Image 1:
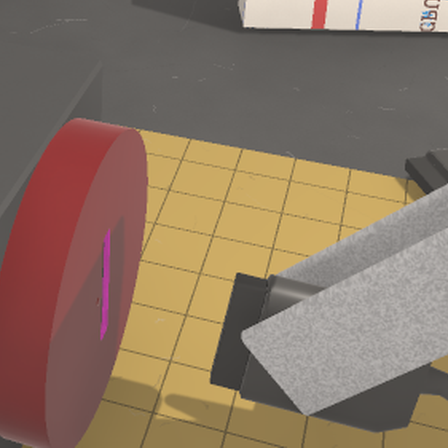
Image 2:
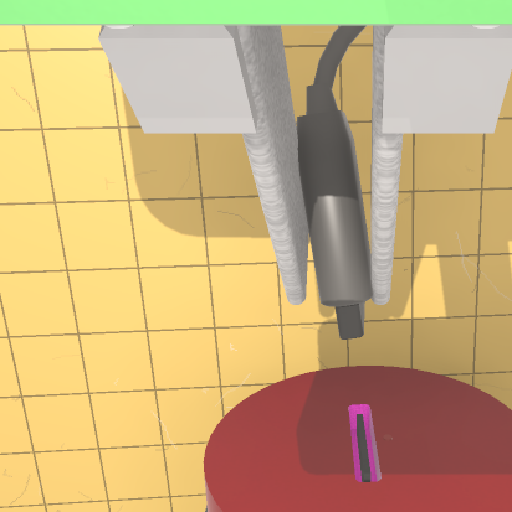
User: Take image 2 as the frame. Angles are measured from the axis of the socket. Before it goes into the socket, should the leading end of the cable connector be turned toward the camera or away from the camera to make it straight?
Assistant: away
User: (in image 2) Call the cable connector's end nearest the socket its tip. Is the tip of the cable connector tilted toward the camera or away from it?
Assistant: toward
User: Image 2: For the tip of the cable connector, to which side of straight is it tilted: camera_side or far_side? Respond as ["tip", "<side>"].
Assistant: ["tip", "camera_side"]
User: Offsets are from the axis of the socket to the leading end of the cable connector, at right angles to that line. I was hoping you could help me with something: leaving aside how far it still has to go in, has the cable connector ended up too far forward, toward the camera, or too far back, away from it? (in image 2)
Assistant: back
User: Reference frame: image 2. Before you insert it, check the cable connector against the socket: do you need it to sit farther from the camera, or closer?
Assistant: Closer
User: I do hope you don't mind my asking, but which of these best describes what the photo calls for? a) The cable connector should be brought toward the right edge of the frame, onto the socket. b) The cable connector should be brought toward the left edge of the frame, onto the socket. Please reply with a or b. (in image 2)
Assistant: a
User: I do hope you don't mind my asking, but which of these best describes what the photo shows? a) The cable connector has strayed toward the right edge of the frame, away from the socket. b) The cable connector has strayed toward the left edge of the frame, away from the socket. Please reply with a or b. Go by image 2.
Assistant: b
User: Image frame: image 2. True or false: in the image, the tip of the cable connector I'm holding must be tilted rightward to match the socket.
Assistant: False
